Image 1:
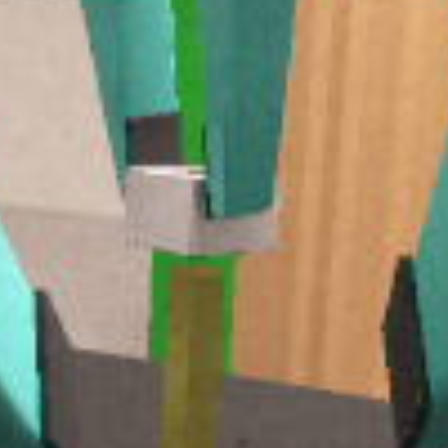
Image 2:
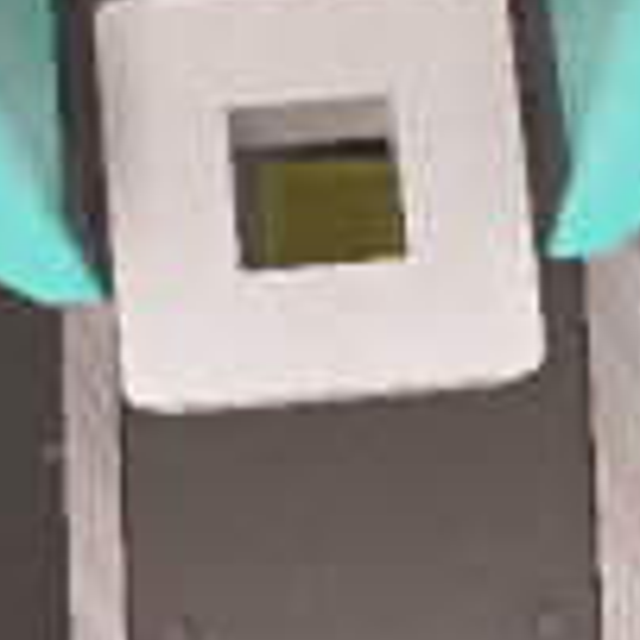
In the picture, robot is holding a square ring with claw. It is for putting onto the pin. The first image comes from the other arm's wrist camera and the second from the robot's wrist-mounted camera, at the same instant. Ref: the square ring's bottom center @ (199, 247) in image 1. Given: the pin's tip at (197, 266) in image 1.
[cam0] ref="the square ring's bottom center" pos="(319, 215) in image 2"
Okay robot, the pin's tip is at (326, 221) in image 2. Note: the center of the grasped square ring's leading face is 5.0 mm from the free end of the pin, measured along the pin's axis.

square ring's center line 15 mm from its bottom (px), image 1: (202, 188)

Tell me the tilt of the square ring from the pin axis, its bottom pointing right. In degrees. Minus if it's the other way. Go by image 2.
-2

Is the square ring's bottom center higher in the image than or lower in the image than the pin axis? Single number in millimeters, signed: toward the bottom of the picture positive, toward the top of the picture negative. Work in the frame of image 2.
0
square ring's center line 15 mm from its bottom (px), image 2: (317, 190)
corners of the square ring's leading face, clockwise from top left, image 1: (121, 242), (206, 238), (278, 252), (191, 257)

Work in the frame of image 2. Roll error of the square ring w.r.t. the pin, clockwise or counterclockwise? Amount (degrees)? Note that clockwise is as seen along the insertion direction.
counterclockwise, 3°

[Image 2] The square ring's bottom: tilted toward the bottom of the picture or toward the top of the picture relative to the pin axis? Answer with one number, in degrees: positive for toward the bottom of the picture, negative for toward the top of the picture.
-1

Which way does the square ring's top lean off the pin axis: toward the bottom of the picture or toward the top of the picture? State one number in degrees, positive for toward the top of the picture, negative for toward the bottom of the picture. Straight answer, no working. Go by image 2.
-1
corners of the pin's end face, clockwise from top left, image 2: (280, 180), (370, 175), (374, 264), (283, 268)
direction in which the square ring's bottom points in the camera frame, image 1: [-0.05, 0.97, 0.22]
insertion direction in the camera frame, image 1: [-0.05, 0.96, 0.27]
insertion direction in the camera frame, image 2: [0.06, 0.18, 0.98]
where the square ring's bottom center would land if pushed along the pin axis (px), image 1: (198, 266)
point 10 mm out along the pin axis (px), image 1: (199, 227)
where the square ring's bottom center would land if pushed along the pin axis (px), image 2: (322, 224)
